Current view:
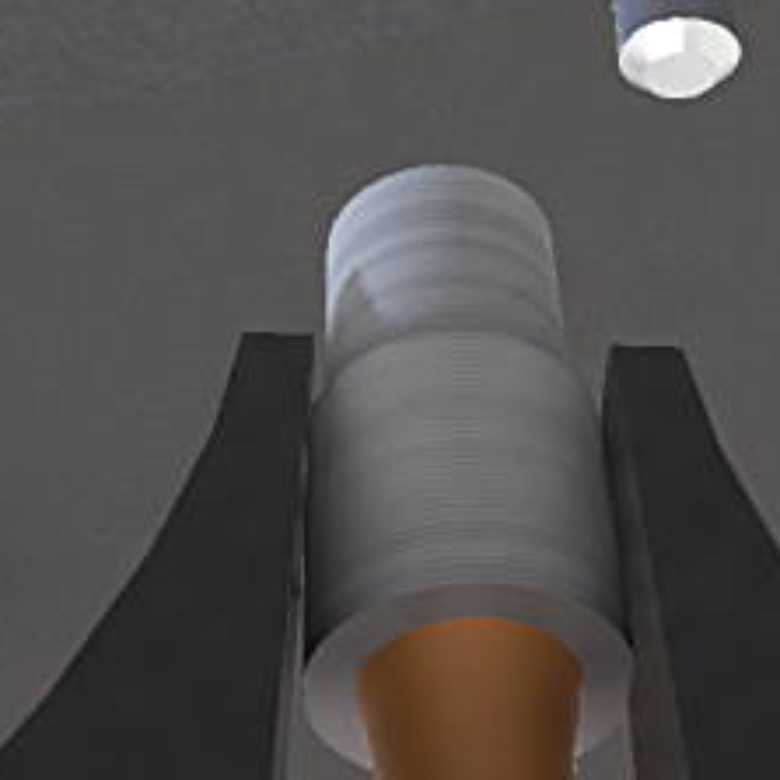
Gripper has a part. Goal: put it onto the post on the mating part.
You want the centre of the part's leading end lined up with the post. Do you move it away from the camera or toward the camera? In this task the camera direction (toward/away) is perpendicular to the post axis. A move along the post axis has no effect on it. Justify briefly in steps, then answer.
Leading end at (439, 248), post at (681, 75)
Gap along the axis ≈ 1.6 mm
Pushed straight on, it lands at (439, 222)
Its miss has a component of 135.0 px away from the camera
Scale that way ≈ 11.38 px/mm
Offset = 135.0 / 11.38 = 11.9 mm
Answer: Toward
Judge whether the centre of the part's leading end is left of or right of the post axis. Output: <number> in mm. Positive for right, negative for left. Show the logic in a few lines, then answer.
Leading end at (439, 248), post at (681, 75)
Gap along the axis ≈ 1.6 mm
Pushed straight on, it lands at (439, 222)
Its miss has a component of 248.3 px left
Scale that way ≈ 19.56 px/mm
Offset = 248.3 / 19.56 = 12.7 mm
Answer: -12.7
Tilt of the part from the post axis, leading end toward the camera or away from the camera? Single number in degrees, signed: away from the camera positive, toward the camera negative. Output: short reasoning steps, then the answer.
If it were straight, the part would be seen about 57° from end-on
It's seen about 42° from end-on
Its rear end leans 57 - 42 = 15° toward the camera, so its leading end points away from the camera
Answer: +15
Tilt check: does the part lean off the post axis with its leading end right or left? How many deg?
Left, 4°
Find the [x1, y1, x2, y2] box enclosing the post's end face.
[643, 51, 718, 97]
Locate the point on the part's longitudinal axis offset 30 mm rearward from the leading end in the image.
(473, 743)
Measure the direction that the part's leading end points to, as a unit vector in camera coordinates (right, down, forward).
[-0.04, -0.61, 0.79]
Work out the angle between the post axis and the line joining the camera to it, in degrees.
52°
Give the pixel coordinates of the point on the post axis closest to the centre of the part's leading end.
(683, 102)
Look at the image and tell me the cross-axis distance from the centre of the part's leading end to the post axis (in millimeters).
17.4 mm
